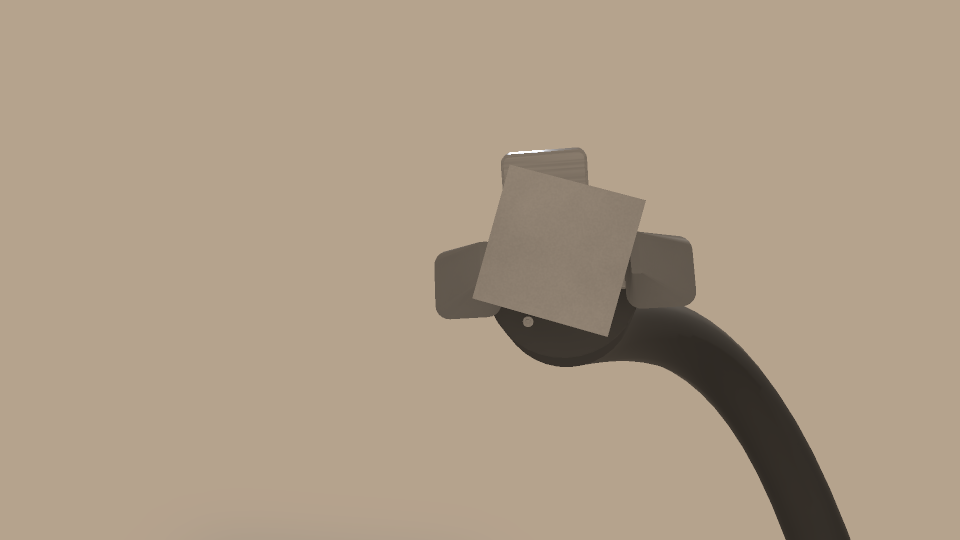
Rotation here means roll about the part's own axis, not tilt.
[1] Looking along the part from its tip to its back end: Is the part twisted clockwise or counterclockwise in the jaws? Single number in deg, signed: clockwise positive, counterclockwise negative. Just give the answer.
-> 19

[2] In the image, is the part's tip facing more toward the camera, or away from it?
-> Toward

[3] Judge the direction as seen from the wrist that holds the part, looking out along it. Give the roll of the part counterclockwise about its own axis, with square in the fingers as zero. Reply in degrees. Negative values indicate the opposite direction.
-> 19

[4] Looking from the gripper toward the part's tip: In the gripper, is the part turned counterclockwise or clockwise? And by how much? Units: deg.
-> Counterclockwise, 19°

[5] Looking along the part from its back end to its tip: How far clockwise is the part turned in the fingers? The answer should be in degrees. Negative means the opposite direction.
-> -19
